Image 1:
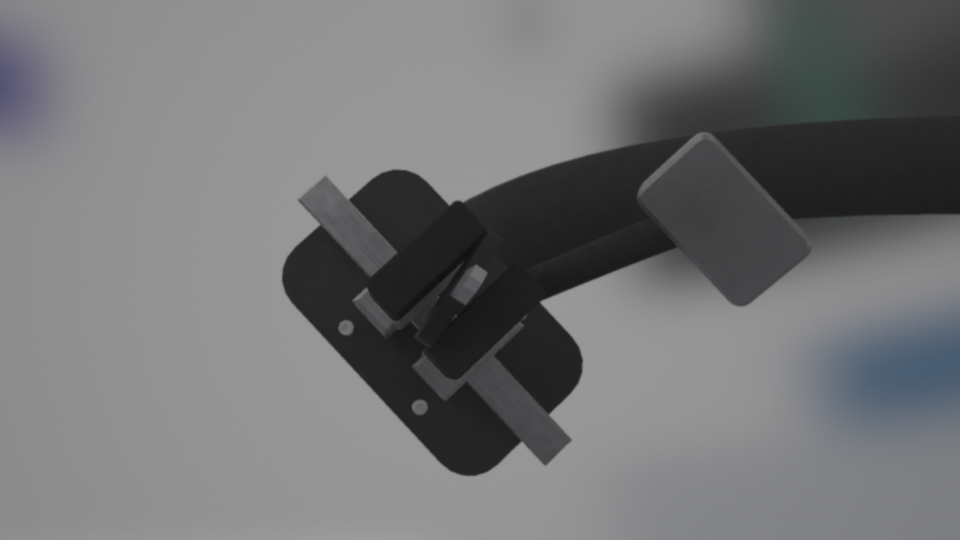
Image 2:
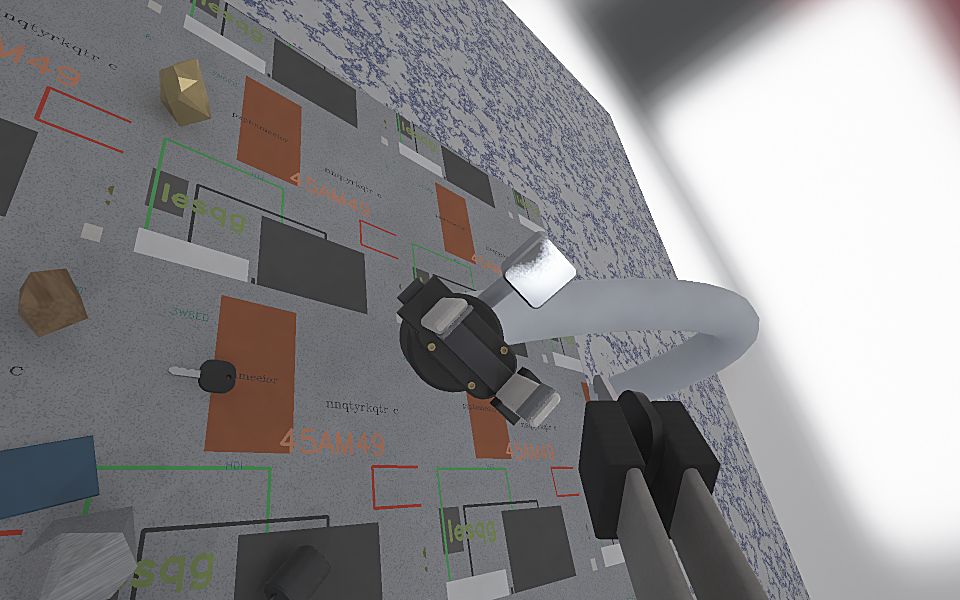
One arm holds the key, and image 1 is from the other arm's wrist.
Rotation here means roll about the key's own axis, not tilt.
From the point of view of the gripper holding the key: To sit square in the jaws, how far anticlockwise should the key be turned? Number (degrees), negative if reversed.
13
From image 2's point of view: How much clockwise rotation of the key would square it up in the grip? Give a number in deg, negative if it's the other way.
-13
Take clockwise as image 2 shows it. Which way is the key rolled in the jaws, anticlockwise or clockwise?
Clockwise
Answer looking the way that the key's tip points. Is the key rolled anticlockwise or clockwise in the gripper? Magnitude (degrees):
13° clockwise
